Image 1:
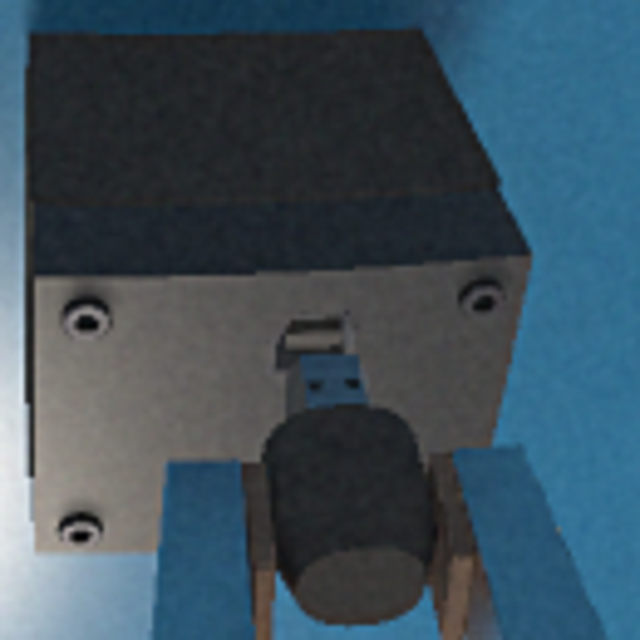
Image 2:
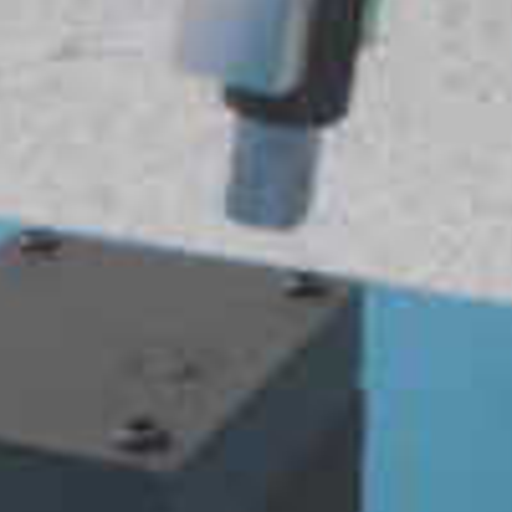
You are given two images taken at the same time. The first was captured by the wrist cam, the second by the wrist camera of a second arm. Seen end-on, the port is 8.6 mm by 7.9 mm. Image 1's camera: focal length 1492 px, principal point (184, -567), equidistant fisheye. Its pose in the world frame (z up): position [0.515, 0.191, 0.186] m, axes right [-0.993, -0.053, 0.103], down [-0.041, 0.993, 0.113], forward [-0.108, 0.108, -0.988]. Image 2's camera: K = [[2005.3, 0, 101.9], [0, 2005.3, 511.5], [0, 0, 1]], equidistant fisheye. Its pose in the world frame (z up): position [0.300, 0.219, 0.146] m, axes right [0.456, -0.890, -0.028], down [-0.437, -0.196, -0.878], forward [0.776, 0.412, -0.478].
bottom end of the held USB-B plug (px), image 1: (326, 381)
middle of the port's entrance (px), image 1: (314, 344)
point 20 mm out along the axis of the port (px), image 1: (348, 464)
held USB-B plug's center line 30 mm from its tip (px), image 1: (360, 577)
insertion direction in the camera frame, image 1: [-0.10, -0.11, 0.99]
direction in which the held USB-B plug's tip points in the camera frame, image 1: [-0.01, 0.00, 1.00]
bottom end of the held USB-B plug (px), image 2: (267, 219)
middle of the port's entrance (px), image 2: (172, 362)
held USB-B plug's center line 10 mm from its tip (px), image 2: (281, 128)
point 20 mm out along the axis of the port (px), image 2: (169, 190)
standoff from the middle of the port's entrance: 17.3 mm
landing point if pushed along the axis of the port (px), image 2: (266, 368)
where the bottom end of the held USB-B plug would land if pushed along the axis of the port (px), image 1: (297, 279)
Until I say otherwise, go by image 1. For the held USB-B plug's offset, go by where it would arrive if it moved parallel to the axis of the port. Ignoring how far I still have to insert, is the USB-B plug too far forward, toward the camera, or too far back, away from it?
It's too far forward.
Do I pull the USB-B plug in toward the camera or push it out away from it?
Push it out away from the camera, 10.5 mm.
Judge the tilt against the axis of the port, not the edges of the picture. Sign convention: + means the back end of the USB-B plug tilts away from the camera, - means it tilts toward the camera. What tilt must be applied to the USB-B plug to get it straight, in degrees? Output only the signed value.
+8
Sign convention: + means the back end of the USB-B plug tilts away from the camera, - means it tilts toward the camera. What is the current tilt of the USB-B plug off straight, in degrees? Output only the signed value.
-8
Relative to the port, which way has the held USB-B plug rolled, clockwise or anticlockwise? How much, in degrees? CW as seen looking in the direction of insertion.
anticlockwise, 2°
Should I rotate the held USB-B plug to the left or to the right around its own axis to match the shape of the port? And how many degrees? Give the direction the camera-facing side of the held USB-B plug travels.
right, 2°
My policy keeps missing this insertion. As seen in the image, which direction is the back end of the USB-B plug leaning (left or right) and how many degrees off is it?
Left, 4 degrees
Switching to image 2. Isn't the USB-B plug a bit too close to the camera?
Yes
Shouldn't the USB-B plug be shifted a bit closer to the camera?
No
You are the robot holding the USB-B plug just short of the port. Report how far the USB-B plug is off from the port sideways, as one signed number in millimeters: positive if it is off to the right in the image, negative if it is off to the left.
+10.4 mm
